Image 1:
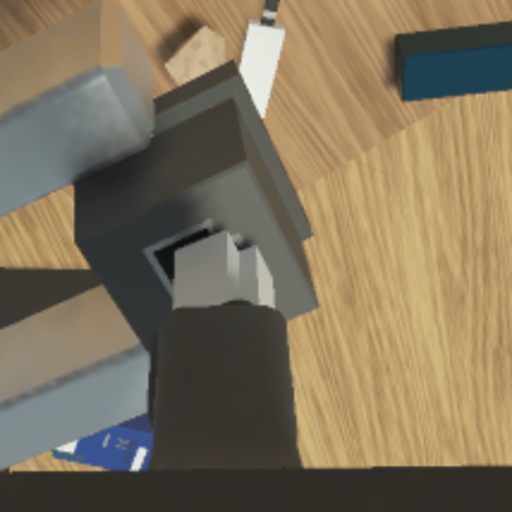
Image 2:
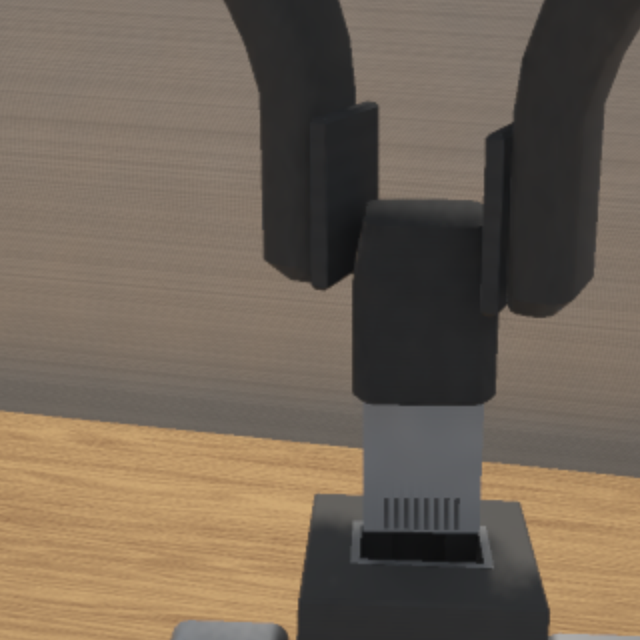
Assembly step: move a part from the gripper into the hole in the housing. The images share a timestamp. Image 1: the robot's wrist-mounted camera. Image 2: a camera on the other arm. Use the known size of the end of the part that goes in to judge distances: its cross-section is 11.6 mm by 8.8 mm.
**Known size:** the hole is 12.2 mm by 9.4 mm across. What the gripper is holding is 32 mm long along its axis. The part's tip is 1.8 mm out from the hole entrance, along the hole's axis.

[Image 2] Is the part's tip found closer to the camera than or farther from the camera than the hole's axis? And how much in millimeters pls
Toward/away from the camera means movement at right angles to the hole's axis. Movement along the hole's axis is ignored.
2.6 mm farther
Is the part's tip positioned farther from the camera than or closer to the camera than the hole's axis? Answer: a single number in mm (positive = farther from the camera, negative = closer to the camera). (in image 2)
2.6
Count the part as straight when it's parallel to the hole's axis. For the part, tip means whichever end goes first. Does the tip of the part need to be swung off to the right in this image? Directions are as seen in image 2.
No.
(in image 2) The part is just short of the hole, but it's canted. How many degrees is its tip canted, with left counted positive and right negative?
-2°
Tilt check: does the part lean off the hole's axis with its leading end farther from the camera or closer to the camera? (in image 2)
farther
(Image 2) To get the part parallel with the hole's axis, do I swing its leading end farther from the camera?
no
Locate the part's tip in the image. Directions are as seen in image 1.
(221, 277)
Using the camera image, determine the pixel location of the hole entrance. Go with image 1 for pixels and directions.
(201, 277)
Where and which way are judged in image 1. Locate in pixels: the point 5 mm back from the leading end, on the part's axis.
(222, 302)
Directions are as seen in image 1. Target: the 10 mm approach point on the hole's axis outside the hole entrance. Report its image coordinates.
(208, 328)
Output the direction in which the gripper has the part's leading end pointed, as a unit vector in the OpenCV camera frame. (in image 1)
[0.01, -0.70, 0.72]
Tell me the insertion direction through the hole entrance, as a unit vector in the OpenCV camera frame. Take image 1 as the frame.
[-0.07, -0.70, 0.71]
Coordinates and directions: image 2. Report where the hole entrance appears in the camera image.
(420, 544)
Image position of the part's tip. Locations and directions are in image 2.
(420, 516)
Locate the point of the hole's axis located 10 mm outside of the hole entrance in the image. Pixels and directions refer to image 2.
(426, 450)
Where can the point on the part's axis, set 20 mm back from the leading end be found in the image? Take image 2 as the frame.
(423, 333)
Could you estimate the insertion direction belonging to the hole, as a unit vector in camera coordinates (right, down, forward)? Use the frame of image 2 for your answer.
[-0.05, 0.98, 0.20]
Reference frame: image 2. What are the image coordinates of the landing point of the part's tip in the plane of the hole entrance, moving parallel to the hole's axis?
(419, 532)
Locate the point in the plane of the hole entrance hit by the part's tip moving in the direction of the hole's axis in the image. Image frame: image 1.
(220, 268)
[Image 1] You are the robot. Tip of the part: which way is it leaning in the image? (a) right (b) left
a
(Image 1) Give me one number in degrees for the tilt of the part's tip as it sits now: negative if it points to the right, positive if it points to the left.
-5°
